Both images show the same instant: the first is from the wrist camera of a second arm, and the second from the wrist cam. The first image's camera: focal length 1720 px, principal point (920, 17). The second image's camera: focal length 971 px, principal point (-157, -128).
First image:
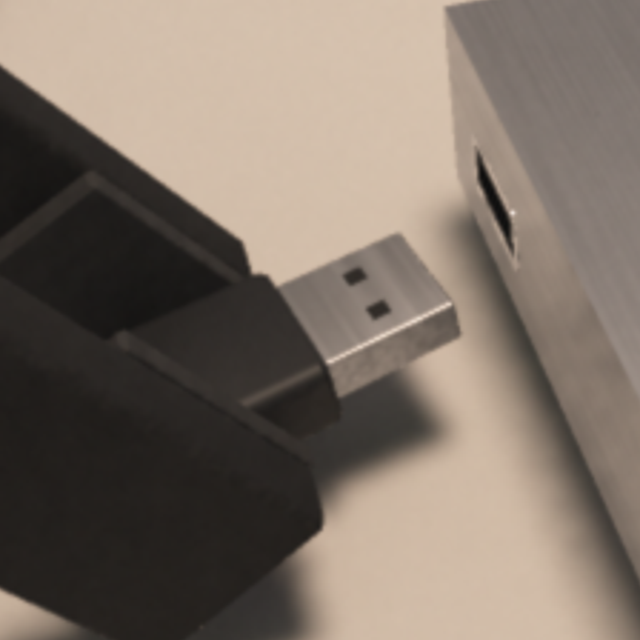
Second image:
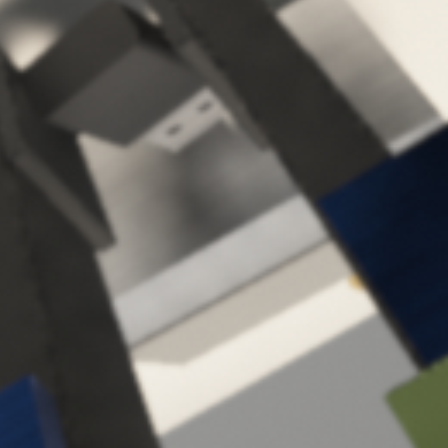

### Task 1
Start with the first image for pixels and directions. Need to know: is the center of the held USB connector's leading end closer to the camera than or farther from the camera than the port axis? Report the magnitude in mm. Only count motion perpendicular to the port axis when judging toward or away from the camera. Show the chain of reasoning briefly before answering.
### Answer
The first image: tip at (430, 282), port at (494, 200)
The second image: tip at (200, 112), port at (272, 93)
Let g be the gap along the axis, d the offset away from the first image's camera, and s the offset downward in the first image
s ≈ 6.0 mm
In the first image it looks 7.2 mm out along the axis: 0.98 g + 0.18 d = 7.2
In the second image it looks -8.7 mm across the axis (right is positive): 0.83 d - 0.56 s = -8.7
Solving: g = 8.5 mm, d = -6.4 mm
So: closer, 6.4 mm

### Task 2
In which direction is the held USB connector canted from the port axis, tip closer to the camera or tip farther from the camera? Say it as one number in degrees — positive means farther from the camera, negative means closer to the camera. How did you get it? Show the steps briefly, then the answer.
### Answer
If it were straight, the held USB connector would be seen about 82° from end-on
It's seen about 79° from end-on
Its rear end leans 82 - 79 = 3° closer to the camera, so its tip points farther from the camera
So: 3

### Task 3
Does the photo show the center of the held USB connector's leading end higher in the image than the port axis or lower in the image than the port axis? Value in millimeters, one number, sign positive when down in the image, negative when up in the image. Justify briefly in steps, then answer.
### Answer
Tip at (430, 282), port at (494, 200)
Gap along the axis ≈ 8.6 mm
Pushed straight in, it lands at (521, 258)
Its miss has a component of 63.1 px down in the image
Scale that way ≈ 10.47 px/mm
Offset = 63.1 / 10.47 = 6.0 mm
So: 6.0

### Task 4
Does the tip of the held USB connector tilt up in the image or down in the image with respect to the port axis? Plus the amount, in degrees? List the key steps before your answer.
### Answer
Tip at (430, 282)
10 mm back along its center line: (325, 332)
If it were straight, that would be at (318, 312)
The difference has a component of 21.1 px down in the image
At about 11.26 px/mm, that's 21.1 / 11.26 = 1.9 mm
Its rear end leans asin(1.9 / 10) = 11° that way, so its tip points up in the image
So: up, 11 deg
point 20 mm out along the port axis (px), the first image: (281, 253)
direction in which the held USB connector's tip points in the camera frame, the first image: [0.79, -0.37, 0.49]
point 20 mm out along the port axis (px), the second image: (237, 56)
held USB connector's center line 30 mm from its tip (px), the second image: (79, 61)
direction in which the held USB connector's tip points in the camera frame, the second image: [0.70, 0.35, 0.62]
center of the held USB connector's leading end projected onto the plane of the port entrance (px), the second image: (217, 125)
